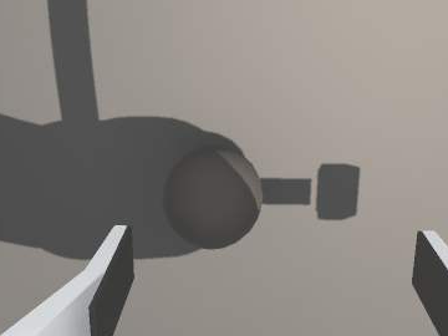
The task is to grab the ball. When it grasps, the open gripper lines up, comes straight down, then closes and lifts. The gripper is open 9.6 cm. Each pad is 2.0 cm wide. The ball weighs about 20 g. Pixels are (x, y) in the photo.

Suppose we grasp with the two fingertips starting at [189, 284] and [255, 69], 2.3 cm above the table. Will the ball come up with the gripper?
Yes.
